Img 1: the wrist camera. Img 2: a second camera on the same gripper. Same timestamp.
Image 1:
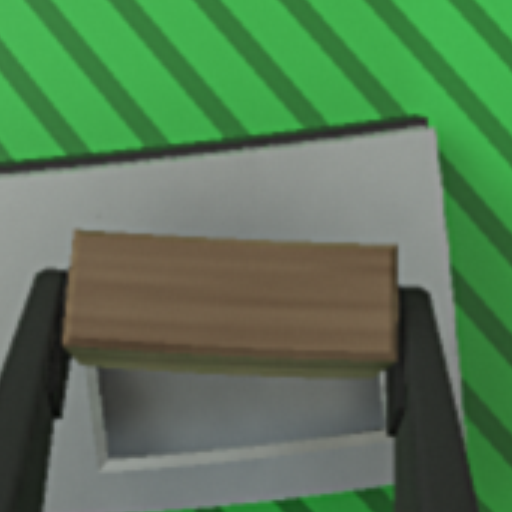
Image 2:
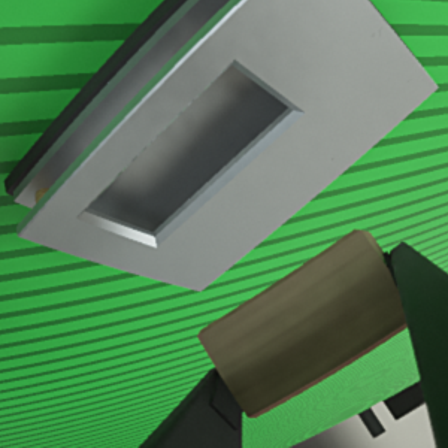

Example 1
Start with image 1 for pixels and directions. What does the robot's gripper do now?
Swing the held workpiece's tail end 20.9° down in the image, pivoting on its leading end. Twist it 9.4° counterclockwise, as seen from its tail end. Move the held workpiece 16.8 mm down in the image. Then slide it straight in.
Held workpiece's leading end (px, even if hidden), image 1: (228, 324)
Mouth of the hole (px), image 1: (240, 390)
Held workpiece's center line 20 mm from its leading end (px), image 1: (233, 297)
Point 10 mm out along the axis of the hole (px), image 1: (240, 407)
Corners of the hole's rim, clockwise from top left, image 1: (91, 343), (374, 311), (386, 432), (107, 463)
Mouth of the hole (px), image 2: (188, 166)
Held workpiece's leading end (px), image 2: (283, 281)
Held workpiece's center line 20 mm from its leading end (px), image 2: (336, 361)
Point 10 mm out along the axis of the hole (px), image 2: (202, 201)
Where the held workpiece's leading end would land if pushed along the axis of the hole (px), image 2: (239, 190)
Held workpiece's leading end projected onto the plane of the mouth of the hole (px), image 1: (228, 292)
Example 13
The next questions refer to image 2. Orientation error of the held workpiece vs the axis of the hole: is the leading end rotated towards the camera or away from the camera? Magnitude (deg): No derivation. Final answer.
Towards, 20.0°
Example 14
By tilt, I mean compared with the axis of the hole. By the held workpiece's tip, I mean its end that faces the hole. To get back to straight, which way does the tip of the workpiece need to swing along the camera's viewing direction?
Away from the camera
